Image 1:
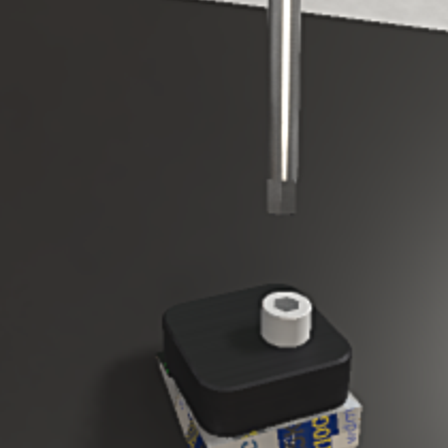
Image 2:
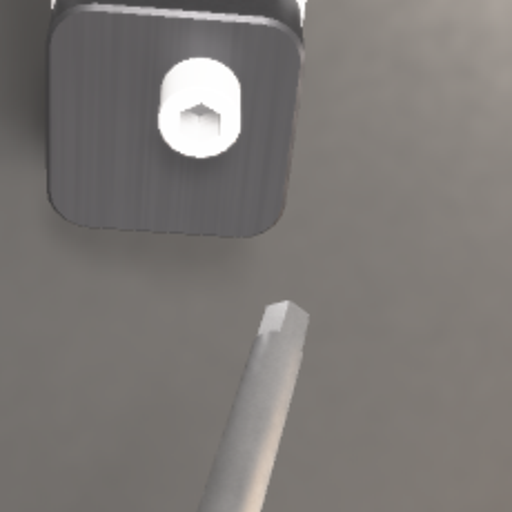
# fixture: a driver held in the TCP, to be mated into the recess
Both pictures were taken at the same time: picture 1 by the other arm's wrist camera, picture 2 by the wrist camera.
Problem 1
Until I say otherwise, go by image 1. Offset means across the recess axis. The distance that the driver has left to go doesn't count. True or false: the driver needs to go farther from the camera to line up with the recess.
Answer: True
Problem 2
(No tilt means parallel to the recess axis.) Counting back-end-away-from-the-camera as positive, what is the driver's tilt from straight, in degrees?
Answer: 14 degrees
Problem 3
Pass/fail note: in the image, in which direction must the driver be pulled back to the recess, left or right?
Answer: Right
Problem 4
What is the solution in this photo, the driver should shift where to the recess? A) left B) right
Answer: B
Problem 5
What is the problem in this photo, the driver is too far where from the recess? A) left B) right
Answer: A
